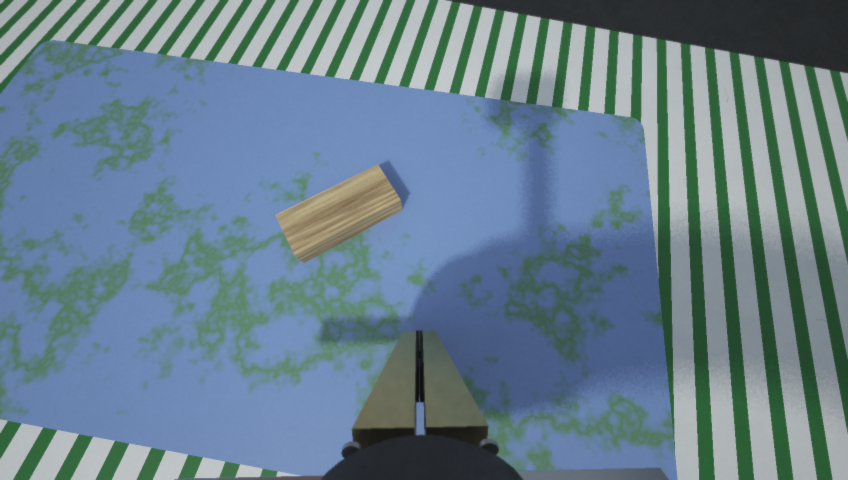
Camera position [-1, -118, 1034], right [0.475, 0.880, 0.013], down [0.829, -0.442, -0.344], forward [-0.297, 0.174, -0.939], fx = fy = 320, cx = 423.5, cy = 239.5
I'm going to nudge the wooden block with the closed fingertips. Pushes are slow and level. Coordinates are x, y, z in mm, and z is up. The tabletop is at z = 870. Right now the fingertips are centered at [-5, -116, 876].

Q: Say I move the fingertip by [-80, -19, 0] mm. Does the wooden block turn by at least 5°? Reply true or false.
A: true

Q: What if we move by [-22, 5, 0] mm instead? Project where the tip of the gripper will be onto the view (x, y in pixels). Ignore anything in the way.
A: [406, 299]
